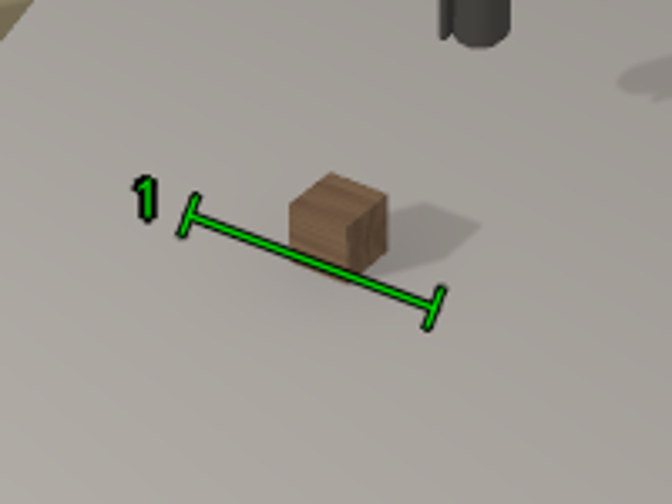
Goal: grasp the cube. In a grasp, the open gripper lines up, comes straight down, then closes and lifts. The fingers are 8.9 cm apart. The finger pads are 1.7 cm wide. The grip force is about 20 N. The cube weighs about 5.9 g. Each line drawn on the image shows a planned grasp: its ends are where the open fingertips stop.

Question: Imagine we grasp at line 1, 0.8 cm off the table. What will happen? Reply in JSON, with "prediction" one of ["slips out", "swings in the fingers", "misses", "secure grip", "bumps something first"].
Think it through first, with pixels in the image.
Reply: Open fingertips: (188, 215) and (434, 308)
Way in: clear.
The fingers overlap it by 1.4 cm from their tips.
Width at the pads: 2.1 cm
Once gripped, the pads press on it head-on.
Weight: about 5.9 g
Center of mass: (338, 228), 1.0 cm horizontally from the middle of where it's gripped
The pads can hold that.
Answer: {"prediction": "secure grip"}
